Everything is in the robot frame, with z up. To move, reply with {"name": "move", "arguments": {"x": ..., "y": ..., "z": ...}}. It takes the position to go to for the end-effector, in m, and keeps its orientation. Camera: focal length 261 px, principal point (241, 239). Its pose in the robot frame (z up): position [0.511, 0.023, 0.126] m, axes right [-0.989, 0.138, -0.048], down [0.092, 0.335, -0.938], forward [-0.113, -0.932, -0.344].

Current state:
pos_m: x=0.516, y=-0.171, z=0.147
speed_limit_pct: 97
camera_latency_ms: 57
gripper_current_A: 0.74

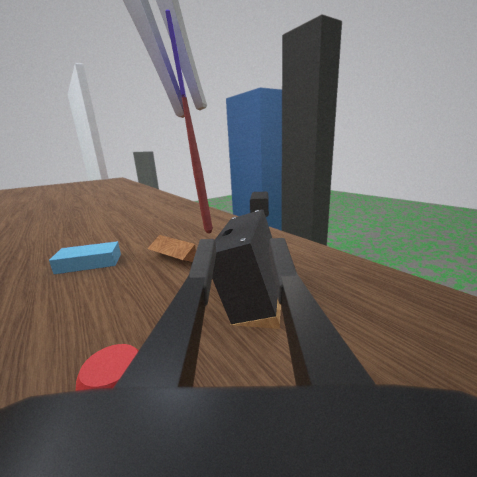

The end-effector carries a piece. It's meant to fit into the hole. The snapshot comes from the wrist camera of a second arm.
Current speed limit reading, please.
97%
